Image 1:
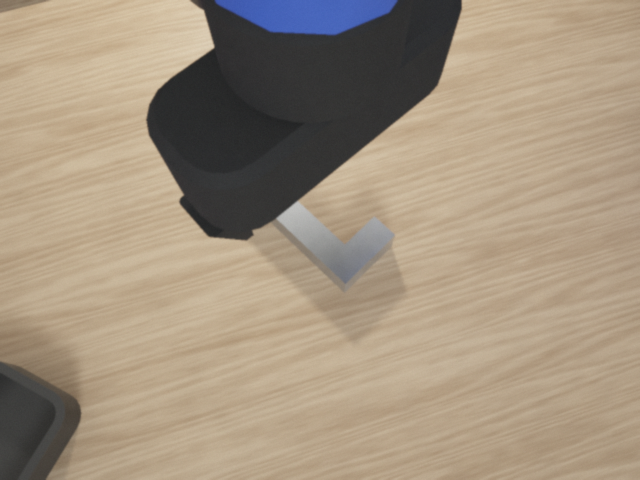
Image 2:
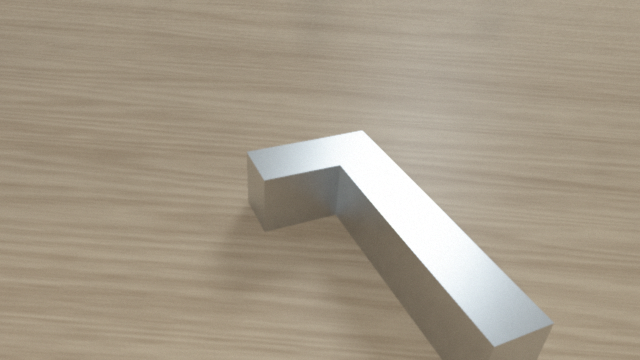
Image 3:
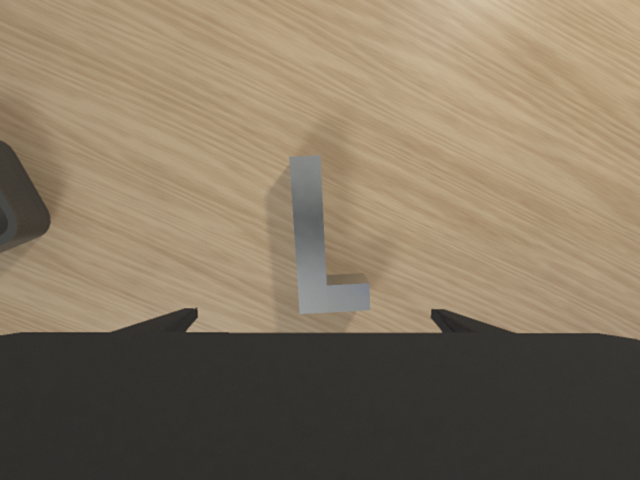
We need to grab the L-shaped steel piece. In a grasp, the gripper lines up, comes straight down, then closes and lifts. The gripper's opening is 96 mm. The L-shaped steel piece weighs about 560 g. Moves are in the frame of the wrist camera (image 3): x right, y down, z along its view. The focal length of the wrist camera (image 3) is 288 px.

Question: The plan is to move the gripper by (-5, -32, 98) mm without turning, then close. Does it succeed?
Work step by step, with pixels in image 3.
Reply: Open fingertips: (247, 236) and (374, 237)
Their height above the table: 7 mm
Way in: clear.
The fingers overlap it by 17 mm from their tips.
Width at the pads: 20 mm
Once gripped, the pads press on it head-on.
Weight: about 560 g
Center of mass: (318, 248), 9 mm horizontally from the middle of where it's gripped
The pads can hold that.
Answer: Yes.

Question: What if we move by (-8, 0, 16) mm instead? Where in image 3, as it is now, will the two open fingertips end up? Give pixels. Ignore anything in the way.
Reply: (194, 304) and (400, 304)

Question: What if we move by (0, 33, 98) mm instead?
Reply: (253, 323) and (380, 324)
